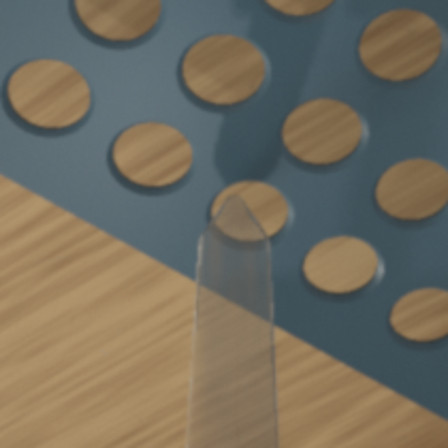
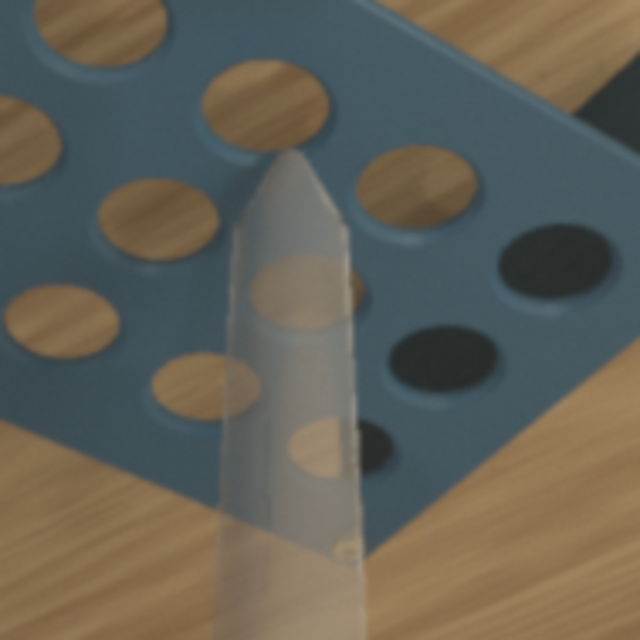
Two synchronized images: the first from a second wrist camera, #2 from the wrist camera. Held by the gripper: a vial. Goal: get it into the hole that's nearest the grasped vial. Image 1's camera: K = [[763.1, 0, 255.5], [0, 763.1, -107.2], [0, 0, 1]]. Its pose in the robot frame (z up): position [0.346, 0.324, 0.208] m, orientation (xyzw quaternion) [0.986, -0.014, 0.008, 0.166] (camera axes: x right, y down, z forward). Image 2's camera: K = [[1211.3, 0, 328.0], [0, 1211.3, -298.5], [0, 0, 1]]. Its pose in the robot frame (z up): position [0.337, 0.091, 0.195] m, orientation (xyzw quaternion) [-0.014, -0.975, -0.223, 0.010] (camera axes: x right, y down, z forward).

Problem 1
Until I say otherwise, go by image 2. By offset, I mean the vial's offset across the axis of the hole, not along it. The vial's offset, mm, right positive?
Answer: 3 mm
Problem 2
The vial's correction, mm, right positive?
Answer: -3 mm
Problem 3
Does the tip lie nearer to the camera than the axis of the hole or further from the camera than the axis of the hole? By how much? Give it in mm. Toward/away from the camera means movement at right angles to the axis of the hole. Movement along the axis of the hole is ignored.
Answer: further, 6 mm
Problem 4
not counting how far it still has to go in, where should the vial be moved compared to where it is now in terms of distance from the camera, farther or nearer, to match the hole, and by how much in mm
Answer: nearer, 6 mm
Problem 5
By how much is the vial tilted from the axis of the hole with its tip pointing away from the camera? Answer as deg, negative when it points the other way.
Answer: 0
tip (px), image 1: (234, 200)
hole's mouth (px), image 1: (250, 216)
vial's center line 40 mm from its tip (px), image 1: (233, 380)
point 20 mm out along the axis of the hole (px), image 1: (251, 293)
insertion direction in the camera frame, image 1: [-0.02, -0.33, 0.94]
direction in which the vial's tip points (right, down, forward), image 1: [-0.02, -0.33, 0.94]
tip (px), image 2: (290, 159)
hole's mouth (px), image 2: (265, 114)
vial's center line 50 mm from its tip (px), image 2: (289, 579)
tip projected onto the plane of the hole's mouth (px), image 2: (290, 147)
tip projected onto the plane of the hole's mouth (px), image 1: (234, 194)
